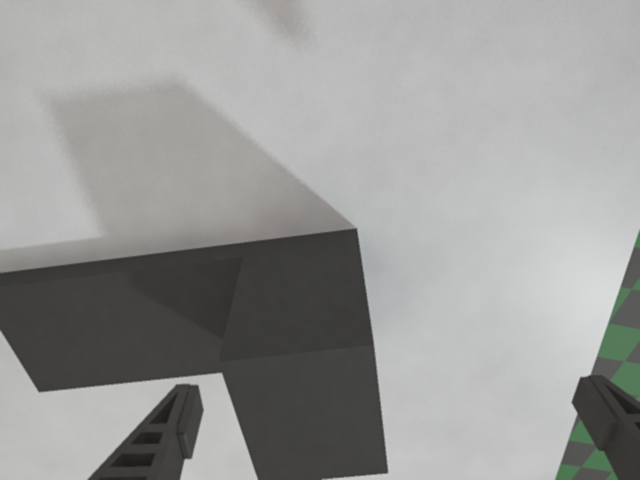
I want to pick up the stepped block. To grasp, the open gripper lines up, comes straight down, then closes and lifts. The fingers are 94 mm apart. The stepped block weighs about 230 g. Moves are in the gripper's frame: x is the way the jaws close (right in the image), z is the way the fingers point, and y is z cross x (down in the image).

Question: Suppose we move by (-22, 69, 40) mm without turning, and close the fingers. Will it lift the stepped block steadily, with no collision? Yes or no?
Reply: No
